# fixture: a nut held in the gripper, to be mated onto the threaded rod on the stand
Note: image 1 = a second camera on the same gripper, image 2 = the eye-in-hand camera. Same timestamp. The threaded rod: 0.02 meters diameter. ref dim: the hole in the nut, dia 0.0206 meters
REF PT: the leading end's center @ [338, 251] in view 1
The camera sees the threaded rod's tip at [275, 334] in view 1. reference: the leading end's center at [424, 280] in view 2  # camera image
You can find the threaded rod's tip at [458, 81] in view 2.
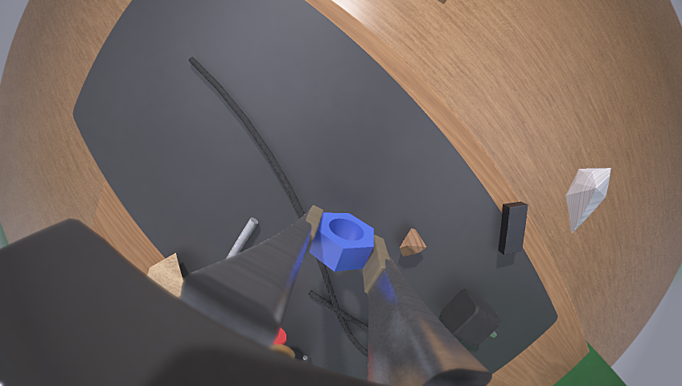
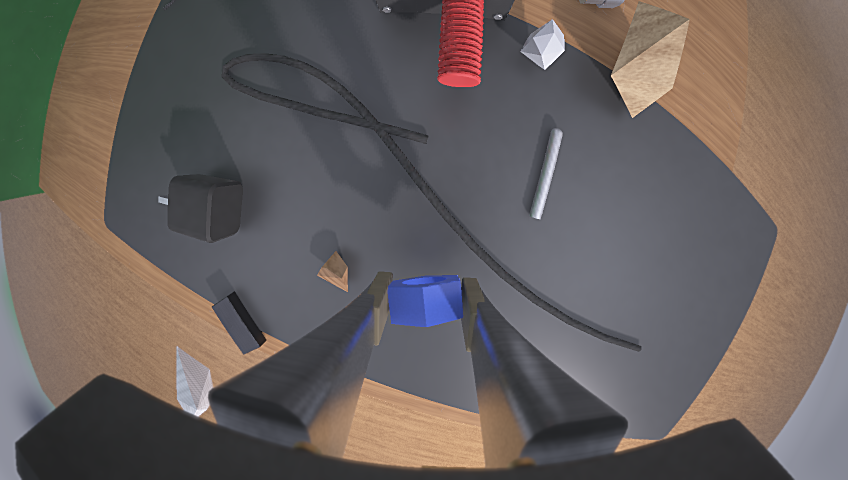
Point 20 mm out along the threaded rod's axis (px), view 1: [283, 318]
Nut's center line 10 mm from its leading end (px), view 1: [343, 238]
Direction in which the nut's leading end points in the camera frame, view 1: [-0.29, 0.87, 0.41]
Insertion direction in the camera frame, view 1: [-0.45, 0.87, 0.20]
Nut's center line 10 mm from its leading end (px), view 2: [426, 301]
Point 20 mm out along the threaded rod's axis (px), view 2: [456, 124]
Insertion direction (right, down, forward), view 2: [0.07, -0.98, -0.21]
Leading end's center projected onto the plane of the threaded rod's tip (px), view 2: [437, 78]
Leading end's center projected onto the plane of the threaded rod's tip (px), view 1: [285, 341]
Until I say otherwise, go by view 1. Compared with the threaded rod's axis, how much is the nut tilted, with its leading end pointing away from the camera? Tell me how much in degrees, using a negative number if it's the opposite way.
+13
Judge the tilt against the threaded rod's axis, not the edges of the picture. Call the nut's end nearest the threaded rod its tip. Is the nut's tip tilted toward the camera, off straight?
No.
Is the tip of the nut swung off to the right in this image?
Yes.
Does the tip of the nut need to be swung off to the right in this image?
No.
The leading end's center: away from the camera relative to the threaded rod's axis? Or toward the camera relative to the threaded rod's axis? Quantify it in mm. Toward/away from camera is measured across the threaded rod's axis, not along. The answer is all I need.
1.9 mm toward
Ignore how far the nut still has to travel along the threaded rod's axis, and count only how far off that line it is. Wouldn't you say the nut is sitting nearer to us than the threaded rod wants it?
Yes
